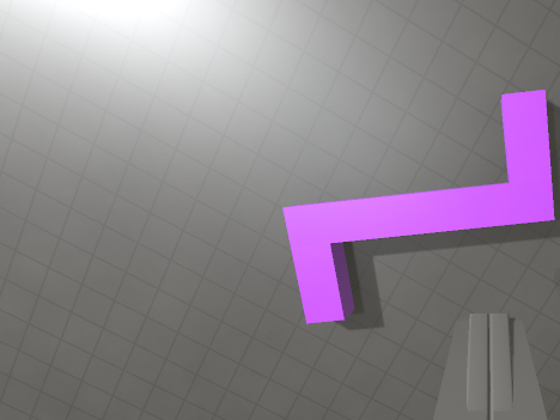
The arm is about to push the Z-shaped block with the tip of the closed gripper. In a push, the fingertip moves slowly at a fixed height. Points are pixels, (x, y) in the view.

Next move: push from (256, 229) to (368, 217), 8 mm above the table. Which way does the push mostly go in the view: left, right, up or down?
right

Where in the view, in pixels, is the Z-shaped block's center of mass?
(421, 212)

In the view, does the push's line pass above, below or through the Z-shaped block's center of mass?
Through it

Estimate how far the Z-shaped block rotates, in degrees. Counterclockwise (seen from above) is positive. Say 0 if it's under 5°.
0
